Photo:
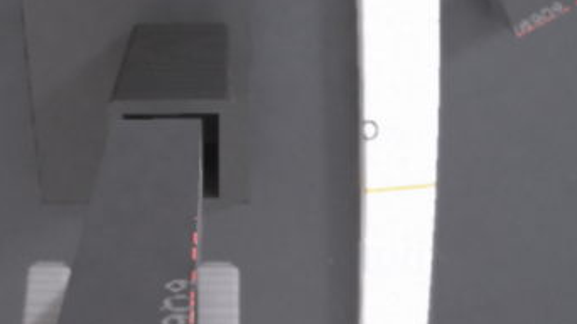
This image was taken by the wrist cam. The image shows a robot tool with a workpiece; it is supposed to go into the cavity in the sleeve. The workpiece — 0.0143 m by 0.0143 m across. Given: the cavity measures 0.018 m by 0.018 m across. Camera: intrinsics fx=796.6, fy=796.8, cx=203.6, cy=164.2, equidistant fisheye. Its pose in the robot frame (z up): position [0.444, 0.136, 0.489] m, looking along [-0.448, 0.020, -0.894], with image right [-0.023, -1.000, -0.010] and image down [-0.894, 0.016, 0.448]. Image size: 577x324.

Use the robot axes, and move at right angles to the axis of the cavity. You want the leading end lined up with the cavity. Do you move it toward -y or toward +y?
-y
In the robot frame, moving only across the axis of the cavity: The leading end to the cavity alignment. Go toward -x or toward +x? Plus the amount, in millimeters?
-x, 7.9 mm
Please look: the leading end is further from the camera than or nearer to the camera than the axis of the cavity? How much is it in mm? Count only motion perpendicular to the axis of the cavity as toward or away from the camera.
nearer, 7.7 mm
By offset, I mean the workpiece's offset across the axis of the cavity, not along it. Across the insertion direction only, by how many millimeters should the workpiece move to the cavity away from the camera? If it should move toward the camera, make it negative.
+7.7 mm
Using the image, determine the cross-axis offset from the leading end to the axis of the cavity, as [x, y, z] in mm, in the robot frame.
[-7.9, -1.1, 0.0]
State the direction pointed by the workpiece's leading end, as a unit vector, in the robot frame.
[0.00, 0.00, -1.00]
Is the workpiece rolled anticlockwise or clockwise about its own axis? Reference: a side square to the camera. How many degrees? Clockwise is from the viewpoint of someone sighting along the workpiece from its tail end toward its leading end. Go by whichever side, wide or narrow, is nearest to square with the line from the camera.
anticlockwise, 10°
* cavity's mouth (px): (172, 157)
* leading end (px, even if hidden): (159, 157)
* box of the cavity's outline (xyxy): [122, 113, 219, 198]
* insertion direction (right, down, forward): [0.01, -0.45, 0.89]
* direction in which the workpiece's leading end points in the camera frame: [0.01, -0.44, 0.90]
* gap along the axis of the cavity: 16.3 mm
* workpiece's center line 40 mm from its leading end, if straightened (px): (139, 299)
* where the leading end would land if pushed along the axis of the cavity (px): (164, 118)
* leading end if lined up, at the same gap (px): (167, 198)
